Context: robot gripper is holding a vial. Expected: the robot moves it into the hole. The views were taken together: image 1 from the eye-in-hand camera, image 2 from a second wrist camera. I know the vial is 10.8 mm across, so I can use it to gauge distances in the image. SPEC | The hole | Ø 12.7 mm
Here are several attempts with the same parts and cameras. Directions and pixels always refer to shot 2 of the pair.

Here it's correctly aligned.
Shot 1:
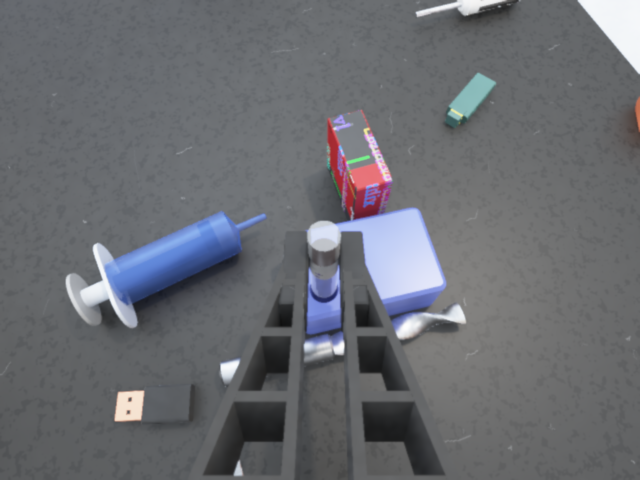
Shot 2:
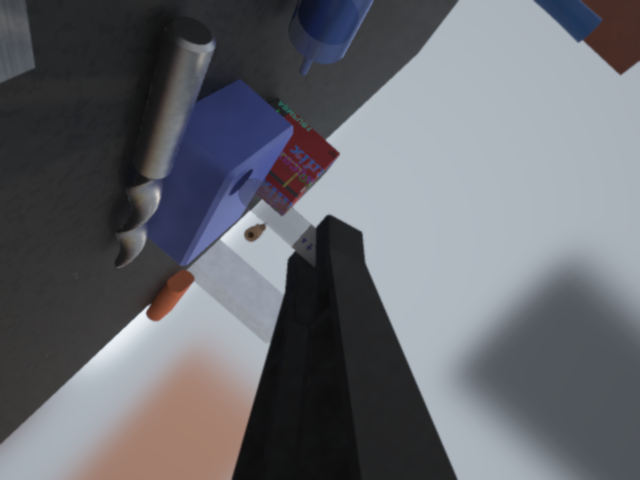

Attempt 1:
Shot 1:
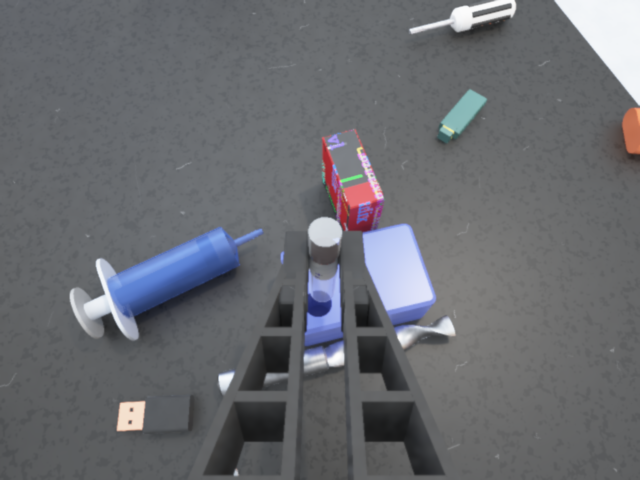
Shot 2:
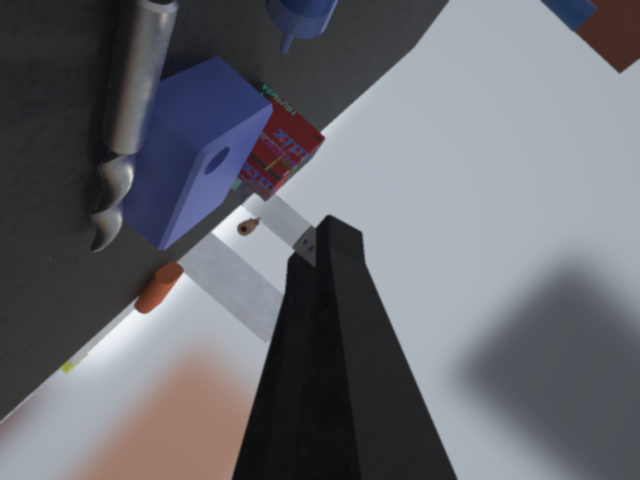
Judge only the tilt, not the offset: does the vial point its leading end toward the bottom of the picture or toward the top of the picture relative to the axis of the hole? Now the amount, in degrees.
Down, 1 degree
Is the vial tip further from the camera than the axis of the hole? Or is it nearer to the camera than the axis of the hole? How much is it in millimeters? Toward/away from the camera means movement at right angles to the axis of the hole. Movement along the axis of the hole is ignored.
Further, 2.0 mm
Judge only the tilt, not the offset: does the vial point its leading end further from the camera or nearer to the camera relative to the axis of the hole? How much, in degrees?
Nearer, 4 degrees
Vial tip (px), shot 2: [241, 185]
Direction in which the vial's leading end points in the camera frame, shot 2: [-0.76, -0.64, -0.10]

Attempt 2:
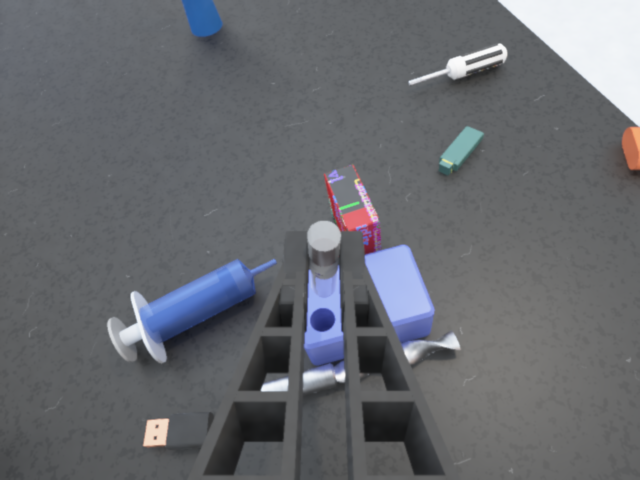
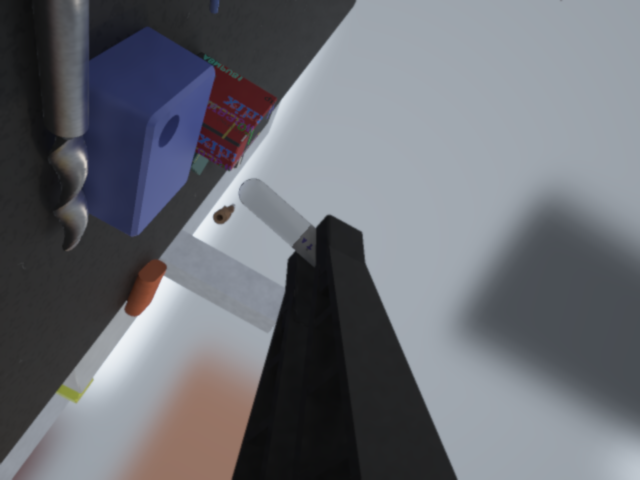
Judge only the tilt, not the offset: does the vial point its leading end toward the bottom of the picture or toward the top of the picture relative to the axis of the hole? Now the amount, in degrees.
Up, 11 degrees
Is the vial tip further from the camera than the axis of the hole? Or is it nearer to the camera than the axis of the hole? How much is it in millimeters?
Further, 4.2 mm
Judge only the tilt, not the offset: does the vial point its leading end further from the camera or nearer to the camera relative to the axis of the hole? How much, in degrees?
Further, 3 degrees
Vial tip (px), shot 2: [242, 183]
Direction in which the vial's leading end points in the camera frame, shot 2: [-0.75, -0.66, -0.04]

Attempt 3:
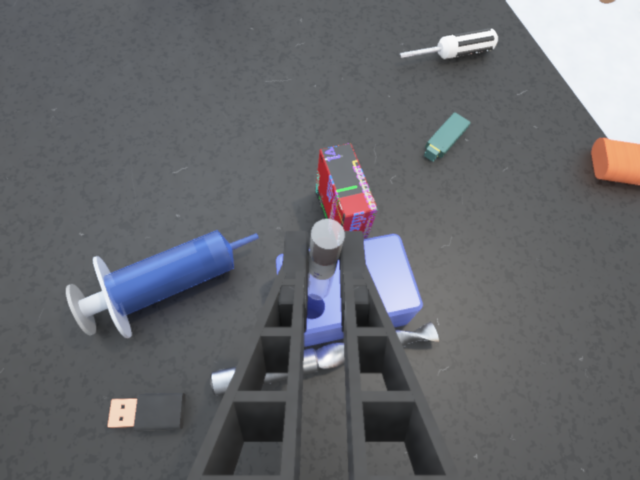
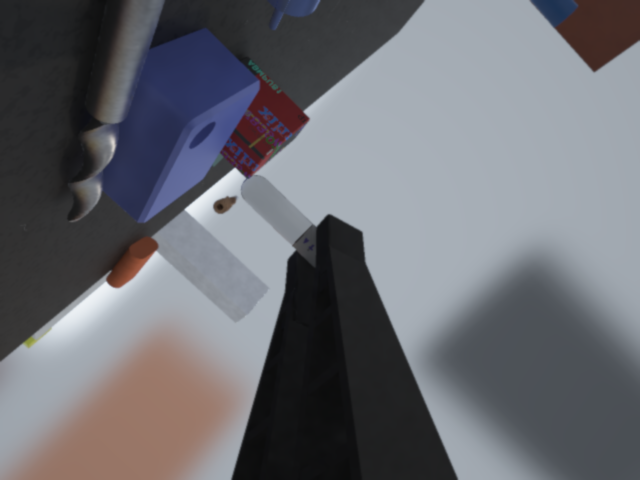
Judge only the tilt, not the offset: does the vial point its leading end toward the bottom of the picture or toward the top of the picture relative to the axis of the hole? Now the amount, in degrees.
0 degrees
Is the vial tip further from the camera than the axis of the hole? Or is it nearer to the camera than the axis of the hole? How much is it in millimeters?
Further, 1.2 mm
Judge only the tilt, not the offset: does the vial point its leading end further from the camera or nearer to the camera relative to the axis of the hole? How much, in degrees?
0 degrees
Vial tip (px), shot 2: [245, 179]
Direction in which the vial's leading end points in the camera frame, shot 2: [-0.72, -0.69, -0.11]
